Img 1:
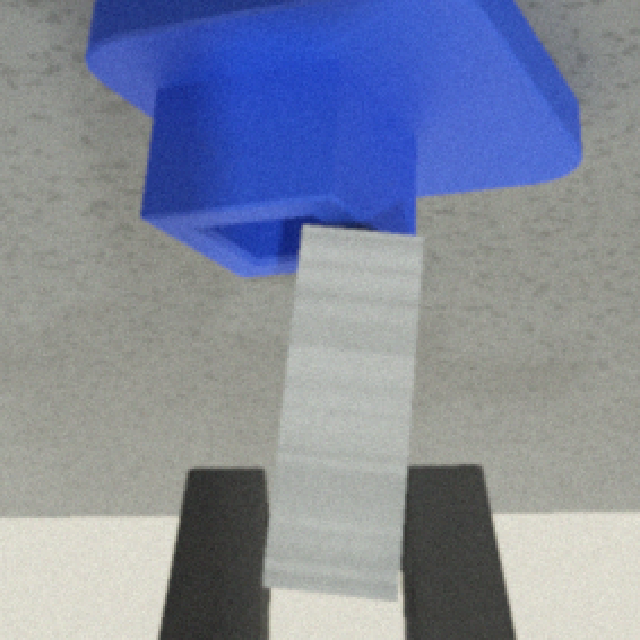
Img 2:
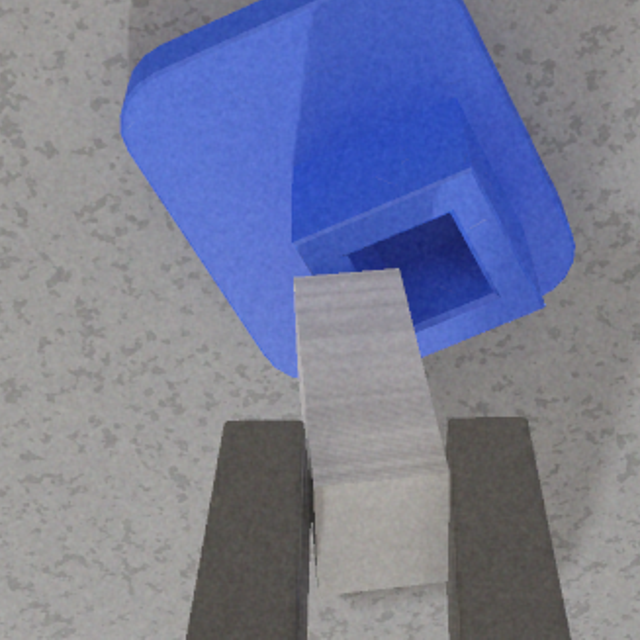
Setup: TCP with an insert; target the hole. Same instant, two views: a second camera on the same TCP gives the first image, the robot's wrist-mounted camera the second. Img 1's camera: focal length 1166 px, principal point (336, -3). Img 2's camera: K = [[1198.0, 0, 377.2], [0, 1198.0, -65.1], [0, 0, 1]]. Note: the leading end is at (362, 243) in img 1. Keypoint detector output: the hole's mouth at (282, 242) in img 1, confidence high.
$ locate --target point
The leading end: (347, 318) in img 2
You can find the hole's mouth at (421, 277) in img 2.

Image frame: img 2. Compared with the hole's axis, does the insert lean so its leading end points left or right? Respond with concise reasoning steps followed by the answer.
Leading end at (347, 318)
30 mm back along its center line: (376, 494)
If it were straight, that would be at (360, 520)
The difference has a component of 19.5 px right
At about 9.79 px/mm, that's 19.5 / 9.79 = 2.0 mm
Its back end leans asin(2.0 / 30) = 4° that way, so its leading end points left
So: left
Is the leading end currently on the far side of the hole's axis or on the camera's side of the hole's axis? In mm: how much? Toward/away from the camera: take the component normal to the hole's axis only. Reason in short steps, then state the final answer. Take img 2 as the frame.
Img 2: leading end at (347, 318), hole at (421, 277)
Img 1: leading end at (362, 243), hole at (282, 242)
Let g be the gap along the axis, d the offset away from img 2's camera, and s the offset to the right in img 2
s ≈ -9.8 mm
In img 2 it looks 3.5 mm out along the axis: 0.64 g + 0.77 d + 0.04 s = 3.5
In img 1 it looks -0.4 mm out along the axis: 0.95 g - 0.3 d + 0.04 s = -0.4
Solving: g = 1.3 mm, d = 4.0 mm
So: 4.0 mm to the far side
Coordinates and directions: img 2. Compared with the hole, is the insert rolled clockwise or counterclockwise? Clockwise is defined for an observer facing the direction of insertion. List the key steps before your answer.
Across its leading end, its midline runs from (295, 323) to (399, 313)
Matched to the hole, that would run from (301, 341) to (394, 295)
So it's rolled about 24° clockwise
So: clockwise
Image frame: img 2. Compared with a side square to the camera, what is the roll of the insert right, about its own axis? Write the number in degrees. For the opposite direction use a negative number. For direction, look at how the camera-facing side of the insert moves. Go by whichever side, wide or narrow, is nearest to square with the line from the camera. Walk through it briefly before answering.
Across its leading end, its midline runs from (295, 323) to (399, 313)
Square to the camera, that would run from (296, 328) to (399, 308)
So it's rolled about 6° right
So: 6
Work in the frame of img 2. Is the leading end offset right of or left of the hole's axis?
left
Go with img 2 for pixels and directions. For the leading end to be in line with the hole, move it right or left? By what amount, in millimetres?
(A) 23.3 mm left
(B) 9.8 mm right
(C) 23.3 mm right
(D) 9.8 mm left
B
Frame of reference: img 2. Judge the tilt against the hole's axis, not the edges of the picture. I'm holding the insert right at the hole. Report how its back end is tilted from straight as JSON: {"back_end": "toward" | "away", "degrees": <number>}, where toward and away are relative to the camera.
{"back_end": "toward", "degrees": 6}
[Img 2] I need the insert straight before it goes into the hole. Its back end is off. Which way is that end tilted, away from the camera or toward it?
Toward the camera.
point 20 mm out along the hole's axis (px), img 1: (270, 419)
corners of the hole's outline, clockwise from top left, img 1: (200, 229), (310, 217), (360, 254), (257, 264)
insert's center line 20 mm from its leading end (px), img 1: (345, 429)
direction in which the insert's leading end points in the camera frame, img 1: [0.10, -0.91, 0.39]
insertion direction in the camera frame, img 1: [0.04, -0.87, 0.50]
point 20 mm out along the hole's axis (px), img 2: (439, 397)
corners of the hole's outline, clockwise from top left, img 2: (347, 258), (450, 215), (494, 296), (394, 337)
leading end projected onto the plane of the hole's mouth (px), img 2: (347, 311)
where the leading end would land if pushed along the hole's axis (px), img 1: (363, 232)
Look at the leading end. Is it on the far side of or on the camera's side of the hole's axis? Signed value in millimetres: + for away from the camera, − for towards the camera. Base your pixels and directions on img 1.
-5.0
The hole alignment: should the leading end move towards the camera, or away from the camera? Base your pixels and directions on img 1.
away
